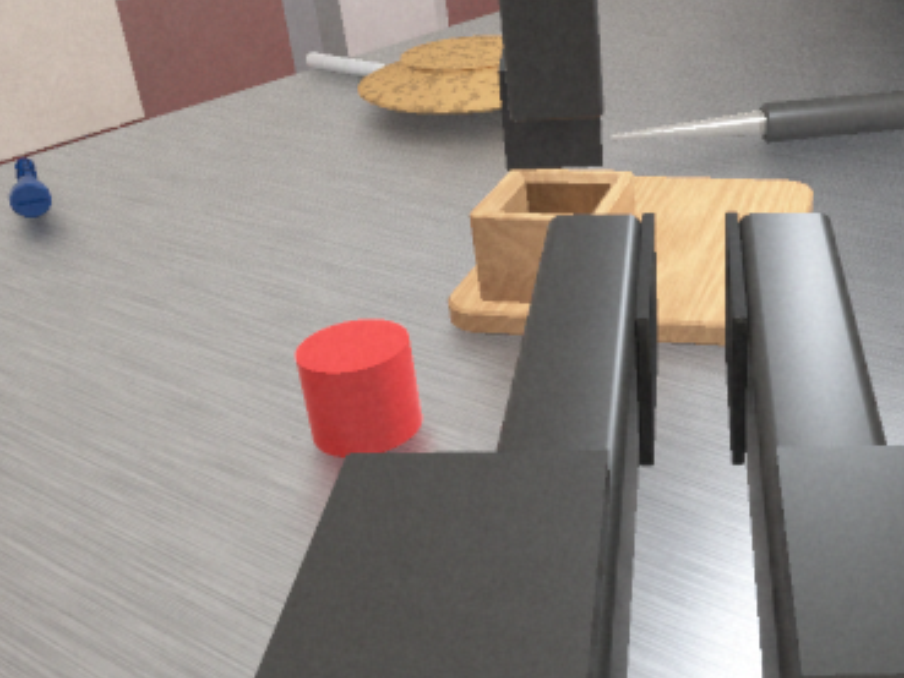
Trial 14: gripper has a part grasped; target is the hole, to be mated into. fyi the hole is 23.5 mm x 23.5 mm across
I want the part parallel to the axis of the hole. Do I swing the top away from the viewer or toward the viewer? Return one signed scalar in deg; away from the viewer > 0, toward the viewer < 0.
1

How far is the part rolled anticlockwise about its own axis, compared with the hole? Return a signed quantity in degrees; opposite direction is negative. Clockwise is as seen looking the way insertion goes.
17

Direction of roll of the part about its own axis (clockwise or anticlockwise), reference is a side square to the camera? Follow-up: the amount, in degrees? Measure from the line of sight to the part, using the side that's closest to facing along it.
clockwise, 2°
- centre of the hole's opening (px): x=554, y=192
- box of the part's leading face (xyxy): [506, 135, 603, 170]
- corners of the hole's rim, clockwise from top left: x=524, y=174, x=611, y=176, x=587, y=211, x=492, y=208
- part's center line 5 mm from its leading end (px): x=554, y=133

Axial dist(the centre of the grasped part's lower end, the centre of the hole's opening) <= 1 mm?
no
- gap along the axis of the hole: 11 mm
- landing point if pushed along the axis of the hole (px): x=559, y=192
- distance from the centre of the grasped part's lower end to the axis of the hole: 1 mm
